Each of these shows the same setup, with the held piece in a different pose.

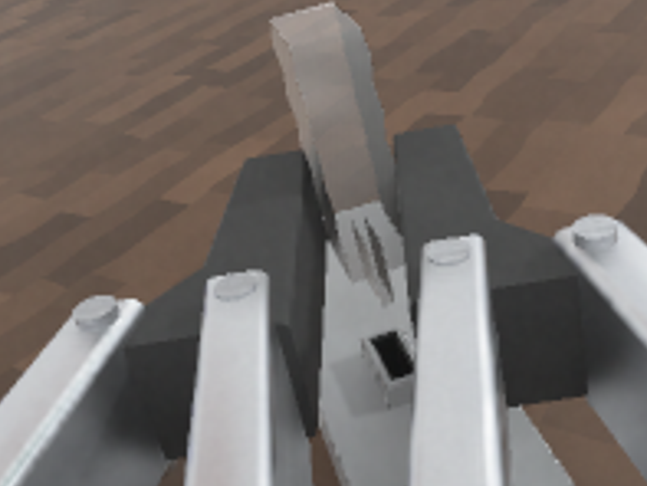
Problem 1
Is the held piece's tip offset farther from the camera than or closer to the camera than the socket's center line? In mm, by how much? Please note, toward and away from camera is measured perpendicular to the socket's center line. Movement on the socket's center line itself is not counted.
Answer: Farther, 2.9 mm
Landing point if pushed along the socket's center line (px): (391, 343)
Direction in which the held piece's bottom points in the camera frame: [0.20, 0.86, 0.46]

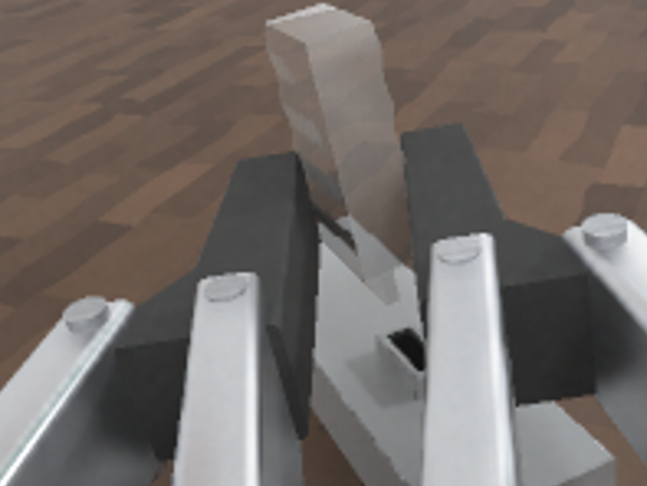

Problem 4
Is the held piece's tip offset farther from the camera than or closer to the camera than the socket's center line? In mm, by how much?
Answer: Closer, 1.5 mm

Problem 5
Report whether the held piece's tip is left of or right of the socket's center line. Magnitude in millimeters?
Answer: Left, 4.3 mm
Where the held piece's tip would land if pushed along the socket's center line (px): (386, 357)
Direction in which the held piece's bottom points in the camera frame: [0.19, 0.87, 0.46]

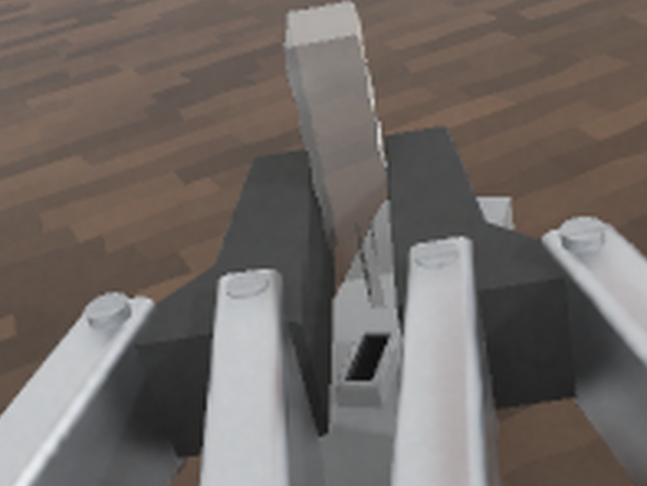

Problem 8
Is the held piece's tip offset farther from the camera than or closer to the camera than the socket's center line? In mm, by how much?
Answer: Farther, 1.8 mm

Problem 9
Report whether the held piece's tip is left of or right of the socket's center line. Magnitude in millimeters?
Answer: Right, 3.4 mm
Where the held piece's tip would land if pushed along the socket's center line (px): (388, 344)
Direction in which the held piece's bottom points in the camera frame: [0.16, 0.86, 0.48]

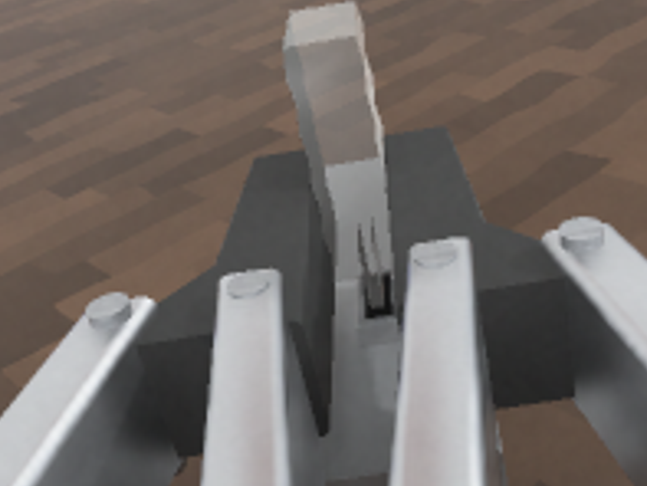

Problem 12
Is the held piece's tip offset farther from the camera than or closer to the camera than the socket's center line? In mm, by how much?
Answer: 0.0 mm

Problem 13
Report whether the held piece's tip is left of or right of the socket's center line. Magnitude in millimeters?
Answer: 0.0 mm
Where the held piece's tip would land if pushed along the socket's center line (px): (378, 294)
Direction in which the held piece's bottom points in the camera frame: [0.16, 0.86, 0.48]

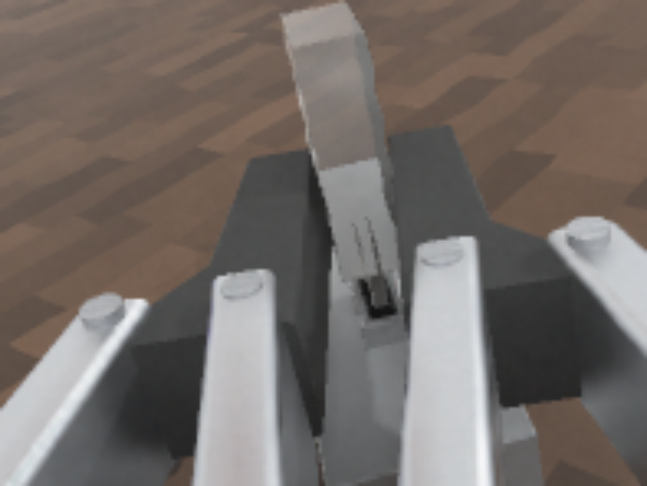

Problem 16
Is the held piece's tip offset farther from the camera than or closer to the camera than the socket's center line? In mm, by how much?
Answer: Closer, 0.3 mm

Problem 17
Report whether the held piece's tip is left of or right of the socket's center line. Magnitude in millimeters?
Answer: 0.0 mm
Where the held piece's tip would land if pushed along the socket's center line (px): (378, 297)
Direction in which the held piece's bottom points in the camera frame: [0.16, 0.86, 0.48]

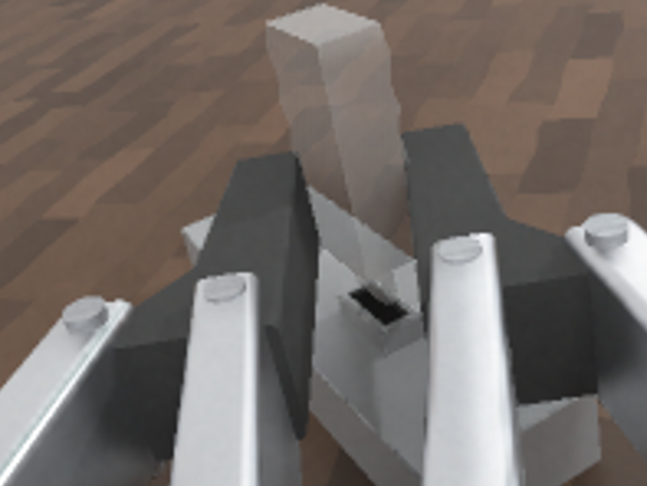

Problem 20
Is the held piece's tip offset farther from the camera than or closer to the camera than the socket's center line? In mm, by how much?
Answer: Closer, 0.3 mm

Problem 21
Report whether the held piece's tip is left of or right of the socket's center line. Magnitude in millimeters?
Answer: Right, 0.2 mm
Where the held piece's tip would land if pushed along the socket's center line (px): (379, 304)
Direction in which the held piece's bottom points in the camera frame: [0.16, 0.86, 0.48]
